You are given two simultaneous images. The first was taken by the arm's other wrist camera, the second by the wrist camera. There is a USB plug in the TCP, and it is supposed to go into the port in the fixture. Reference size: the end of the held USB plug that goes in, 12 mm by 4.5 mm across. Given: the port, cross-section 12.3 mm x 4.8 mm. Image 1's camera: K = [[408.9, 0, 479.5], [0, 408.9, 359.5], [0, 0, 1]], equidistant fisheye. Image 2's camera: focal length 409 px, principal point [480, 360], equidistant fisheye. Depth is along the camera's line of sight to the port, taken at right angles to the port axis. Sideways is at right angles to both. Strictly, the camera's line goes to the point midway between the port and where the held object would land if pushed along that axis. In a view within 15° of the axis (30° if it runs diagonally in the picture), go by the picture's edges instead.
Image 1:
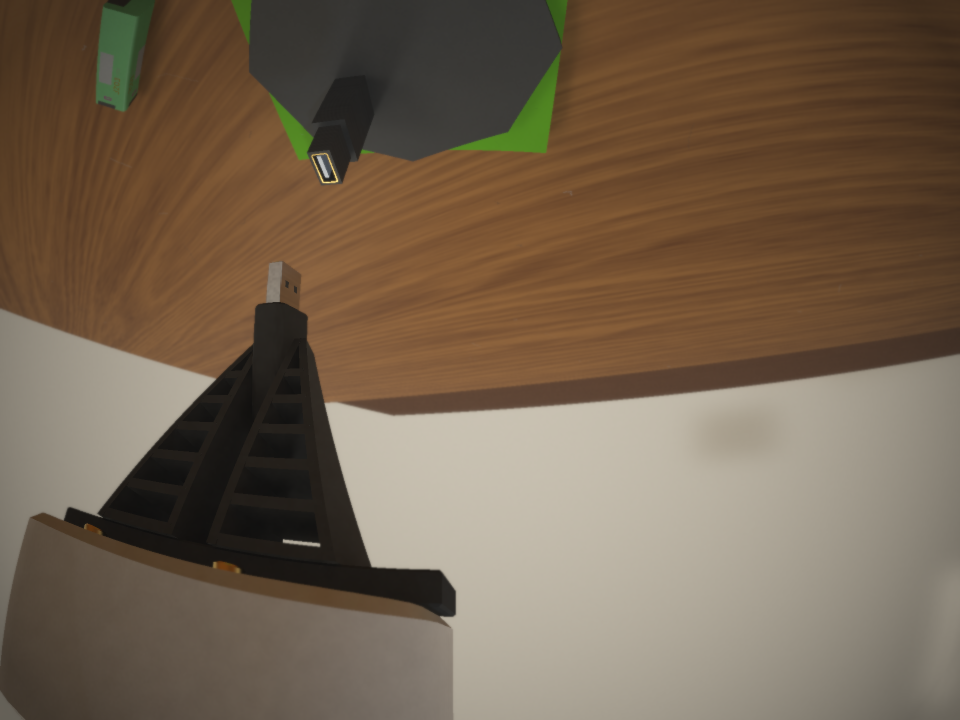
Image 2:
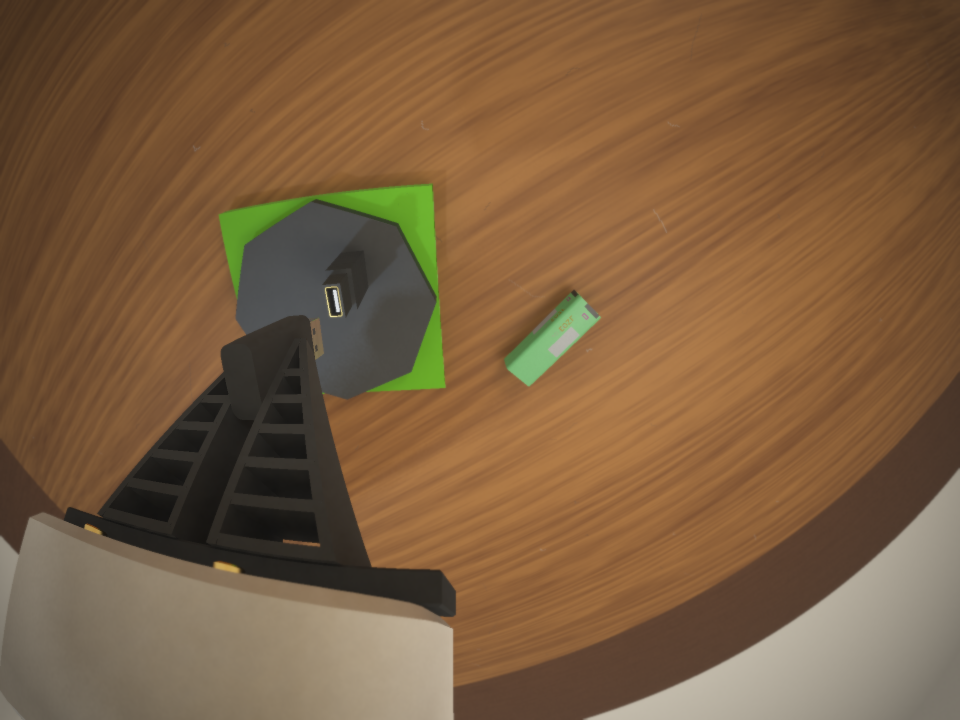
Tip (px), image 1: [285, 268]
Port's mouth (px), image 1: [324, 168]
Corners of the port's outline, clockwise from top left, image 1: [312, 155], [326, 153], [337, 181], [323, 182]
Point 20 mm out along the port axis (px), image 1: [307, 215]
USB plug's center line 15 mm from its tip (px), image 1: [282, 320]
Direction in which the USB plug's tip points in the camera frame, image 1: [-0.04, -0.99, 0.11]
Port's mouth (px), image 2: [333, 301]
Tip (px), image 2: [315, 336]
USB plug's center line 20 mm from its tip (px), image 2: [288, 352]
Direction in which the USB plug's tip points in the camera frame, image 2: [0.01, -0.28, 0.96]
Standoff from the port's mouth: 36.3 mm
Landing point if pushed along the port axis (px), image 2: [341, 294]
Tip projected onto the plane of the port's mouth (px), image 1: [317, 175]
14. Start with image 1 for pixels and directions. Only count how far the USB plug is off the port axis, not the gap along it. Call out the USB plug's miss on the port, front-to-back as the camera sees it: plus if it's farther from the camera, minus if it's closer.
+4.3 mm
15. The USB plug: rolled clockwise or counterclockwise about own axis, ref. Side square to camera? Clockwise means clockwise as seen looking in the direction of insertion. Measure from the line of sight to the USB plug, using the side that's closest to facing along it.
Counterclockwise
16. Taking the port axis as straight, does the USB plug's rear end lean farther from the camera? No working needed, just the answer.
Yes
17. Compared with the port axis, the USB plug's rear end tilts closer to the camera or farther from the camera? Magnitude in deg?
10° farther
